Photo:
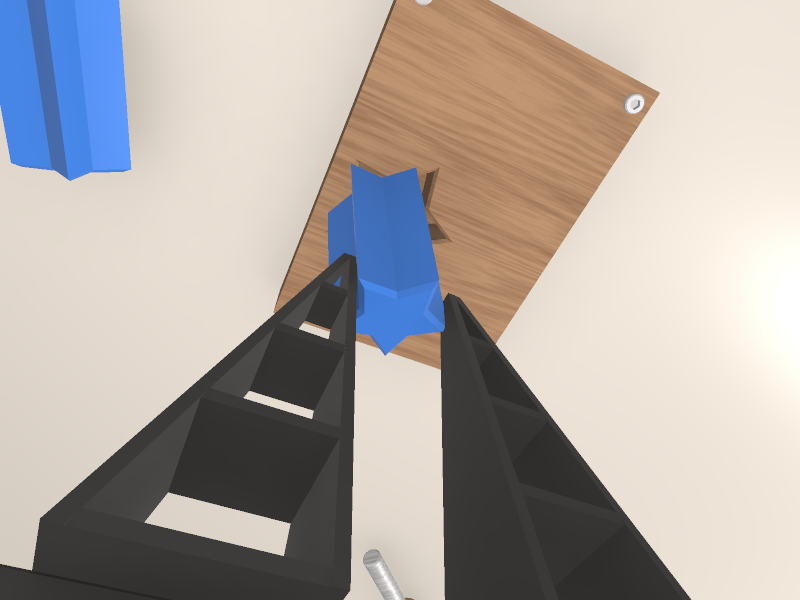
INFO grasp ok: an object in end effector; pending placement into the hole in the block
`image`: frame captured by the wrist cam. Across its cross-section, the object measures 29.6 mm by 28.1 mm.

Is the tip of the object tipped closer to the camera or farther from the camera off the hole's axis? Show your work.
If it were straight, the object would be seen about 21° from end-on
It's seen about 37° from end-on
Its tail end leans 37 - 21 = 16° farther from the camera, so its tip points closer to the camera
So: Closer
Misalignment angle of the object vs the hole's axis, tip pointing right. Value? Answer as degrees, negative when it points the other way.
-3
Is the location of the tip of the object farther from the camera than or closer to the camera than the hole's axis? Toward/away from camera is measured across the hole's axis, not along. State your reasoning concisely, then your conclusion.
Tip at (378, 199), hole at (391, 217)
Gap along the axis ≈ 5.7 mm
Pushed straight in, it lands at (378, 192)
Its miss has a component of 25.0 px closer to the camera
Scale that way ≈ 3.07 px/mm
Offset = 25.0 / 3.07 = 8.1 mm
So: Closer
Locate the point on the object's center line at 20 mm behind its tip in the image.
(384, 244)
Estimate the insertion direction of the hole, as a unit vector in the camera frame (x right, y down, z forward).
[-0.04, -0.52, 0.86]
